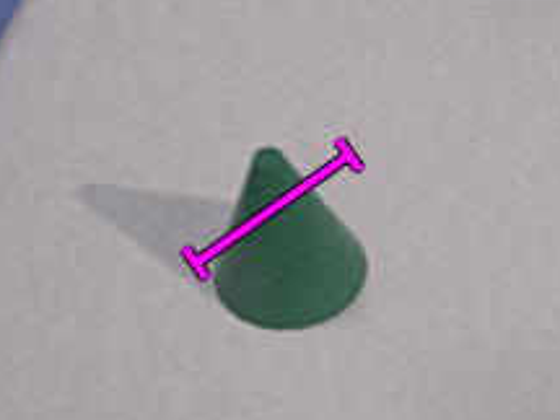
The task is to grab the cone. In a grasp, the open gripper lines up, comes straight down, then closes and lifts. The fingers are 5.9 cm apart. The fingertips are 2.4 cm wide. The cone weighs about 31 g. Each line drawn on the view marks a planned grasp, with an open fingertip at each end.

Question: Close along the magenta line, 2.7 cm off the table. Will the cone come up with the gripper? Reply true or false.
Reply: true
